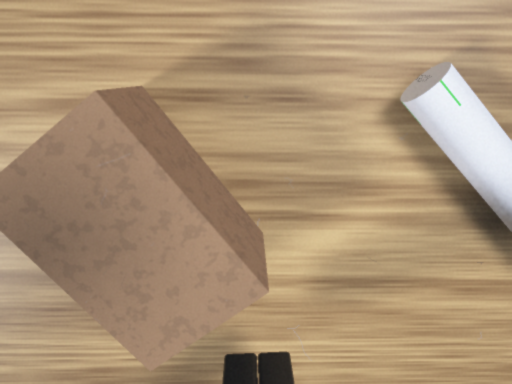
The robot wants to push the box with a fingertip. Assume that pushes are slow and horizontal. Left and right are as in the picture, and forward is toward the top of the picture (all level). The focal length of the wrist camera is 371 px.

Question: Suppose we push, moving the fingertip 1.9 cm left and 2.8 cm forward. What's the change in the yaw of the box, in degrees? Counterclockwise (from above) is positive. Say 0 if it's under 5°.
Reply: 0
